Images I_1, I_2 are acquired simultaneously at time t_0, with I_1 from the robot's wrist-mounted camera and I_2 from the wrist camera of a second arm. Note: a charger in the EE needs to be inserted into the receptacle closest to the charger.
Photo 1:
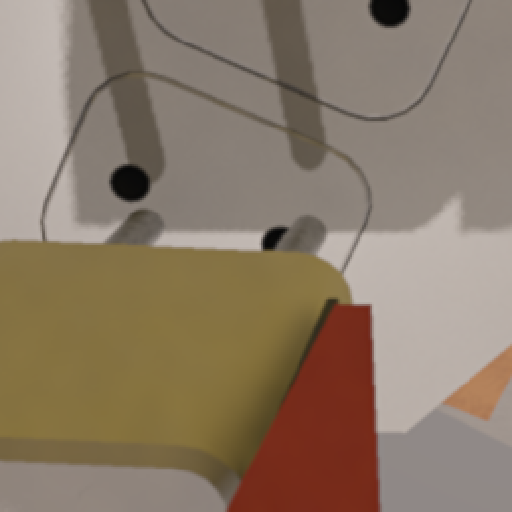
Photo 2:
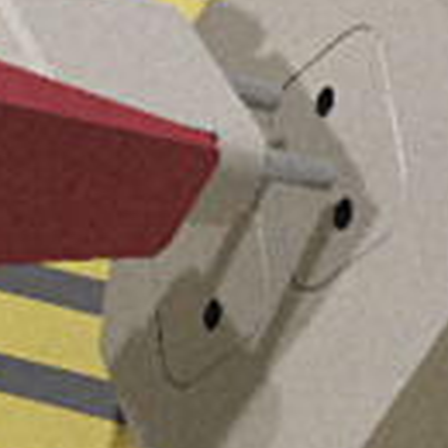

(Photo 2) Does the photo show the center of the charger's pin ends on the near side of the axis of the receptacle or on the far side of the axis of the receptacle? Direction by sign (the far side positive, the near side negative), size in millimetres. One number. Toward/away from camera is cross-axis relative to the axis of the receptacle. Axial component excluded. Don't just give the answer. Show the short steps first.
Photo 2: tip at [302, 137], receptacle at [333, 156]
Photo 1: tip at [228, 227], receptacle at [206, 214]
Let g be the gap along the axis, d the offset away from photo 2's camera, and s the offset downward in photo 2
s ≈ -1.6 mm
In photo 2 it looks 5.2 mm out along the axis: 0.82 g + 0.58 d = 5.2
In photo 1 it looks -0.1 mm out along the axis: 0.48 g - 0.78 d - 0.4 s = -0.1
Solving: g = 4.0 mm, d = 3.4 mm
Answer: 3.4
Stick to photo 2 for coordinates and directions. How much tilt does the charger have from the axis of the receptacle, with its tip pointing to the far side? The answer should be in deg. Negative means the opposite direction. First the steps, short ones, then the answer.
Tip at [302, 137]
30 mm back along its center line: [132, 98]
If it were straight, that would be at [125, 93]
The difference has a component of 7.4 px to the near side
At about 3.66 px/mm, that's 7.4 / 3.66 = 2.0 mm
Its rear end leans asin(2.0 / 30) = 4° that way, so its tip points to the far side
Answer: 4
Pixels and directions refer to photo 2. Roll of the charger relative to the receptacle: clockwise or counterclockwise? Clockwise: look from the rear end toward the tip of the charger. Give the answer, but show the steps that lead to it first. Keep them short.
Across its tip, its midline runs from [295, 148] to [309, 126]
Matched to the receptacle, that would run from [293, 144] to [311, 130]
So it's rolled about 24° counterclockwise
Answer: counterclockwise
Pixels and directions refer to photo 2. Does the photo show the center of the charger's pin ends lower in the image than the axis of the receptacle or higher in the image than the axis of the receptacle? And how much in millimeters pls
higher, 1.6 mm
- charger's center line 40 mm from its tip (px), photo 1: [69, 432]
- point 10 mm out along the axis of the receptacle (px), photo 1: [179, 251]
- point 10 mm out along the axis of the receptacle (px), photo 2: [278, 143]
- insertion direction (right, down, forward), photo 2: [0.72, 0.27, 0.64]
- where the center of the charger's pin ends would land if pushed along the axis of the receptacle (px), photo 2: [323, 142]
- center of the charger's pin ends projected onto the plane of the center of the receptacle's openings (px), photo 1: [238, 213]
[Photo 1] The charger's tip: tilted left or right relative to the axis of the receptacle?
right
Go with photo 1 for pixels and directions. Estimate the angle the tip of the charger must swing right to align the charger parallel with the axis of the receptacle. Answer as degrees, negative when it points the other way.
-4
